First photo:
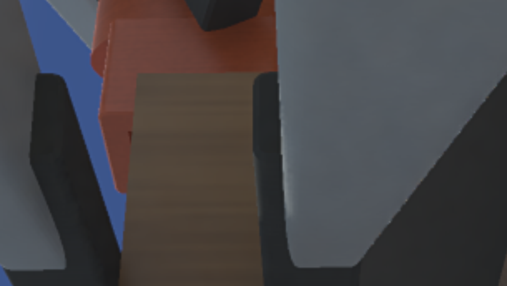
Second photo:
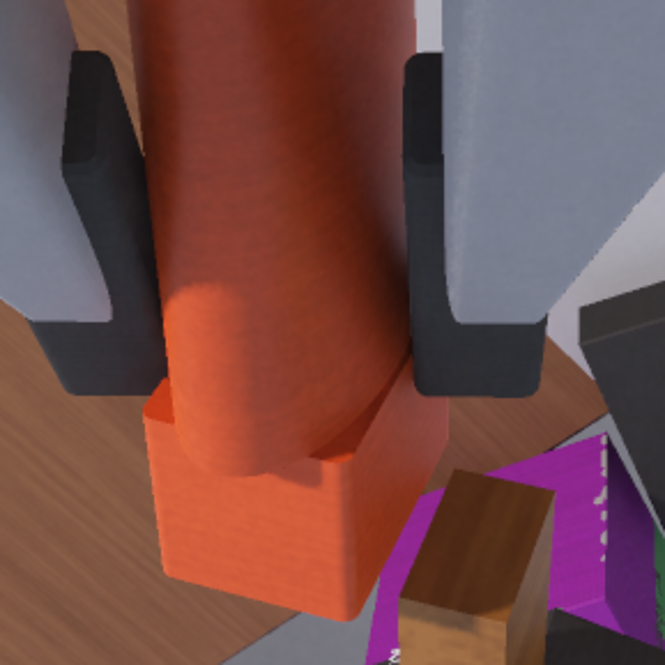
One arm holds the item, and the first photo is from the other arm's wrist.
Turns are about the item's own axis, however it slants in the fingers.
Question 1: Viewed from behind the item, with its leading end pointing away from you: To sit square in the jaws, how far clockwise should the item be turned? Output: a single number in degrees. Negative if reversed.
-19
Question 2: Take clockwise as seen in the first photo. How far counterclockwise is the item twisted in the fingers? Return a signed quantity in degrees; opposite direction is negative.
19
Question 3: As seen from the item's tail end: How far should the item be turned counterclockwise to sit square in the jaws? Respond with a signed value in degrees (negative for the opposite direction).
19
